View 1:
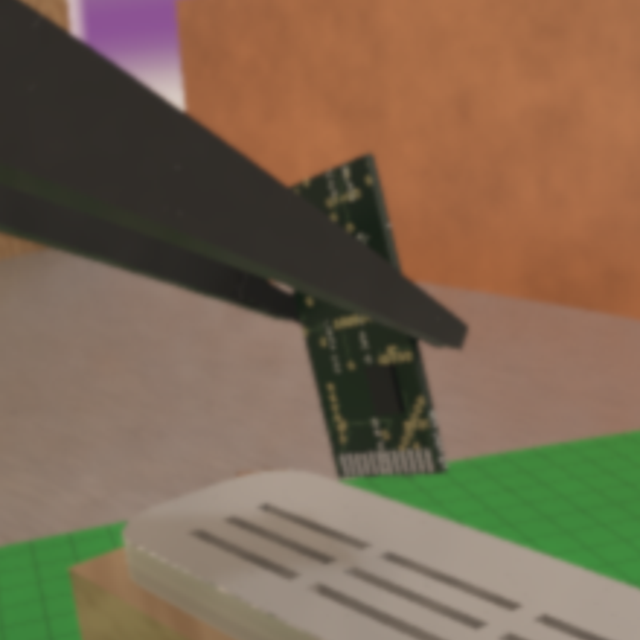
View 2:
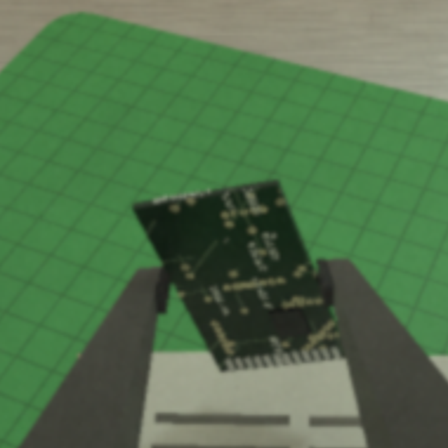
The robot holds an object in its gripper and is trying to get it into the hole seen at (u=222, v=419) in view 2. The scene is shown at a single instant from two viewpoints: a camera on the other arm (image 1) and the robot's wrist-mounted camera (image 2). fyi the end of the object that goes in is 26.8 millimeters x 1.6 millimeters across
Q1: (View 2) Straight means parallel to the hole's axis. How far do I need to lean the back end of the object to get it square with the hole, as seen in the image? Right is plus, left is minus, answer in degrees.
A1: 16°
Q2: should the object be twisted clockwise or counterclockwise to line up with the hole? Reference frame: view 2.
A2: counterclockwise
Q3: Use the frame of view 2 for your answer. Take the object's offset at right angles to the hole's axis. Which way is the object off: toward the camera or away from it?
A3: Away from the camera, 5.9 mm.
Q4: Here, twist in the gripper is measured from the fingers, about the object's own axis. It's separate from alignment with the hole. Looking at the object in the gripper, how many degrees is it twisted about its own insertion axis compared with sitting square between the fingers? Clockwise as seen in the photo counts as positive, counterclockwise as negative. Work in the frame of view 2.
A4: 8°
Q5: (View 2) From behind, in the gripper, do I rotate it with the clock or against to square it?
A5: against
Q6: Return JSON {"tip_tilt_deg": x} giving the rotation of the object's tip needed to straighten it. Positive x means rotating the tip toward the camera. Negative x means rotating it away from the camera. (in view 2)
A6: {"tip_tilt_deg": -2}
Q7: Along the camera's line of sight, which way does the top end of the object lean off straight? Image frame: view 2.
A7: Away from the camera
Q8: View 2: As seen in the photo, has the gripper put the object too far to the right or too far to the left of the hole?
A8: It has put it too far to the right.
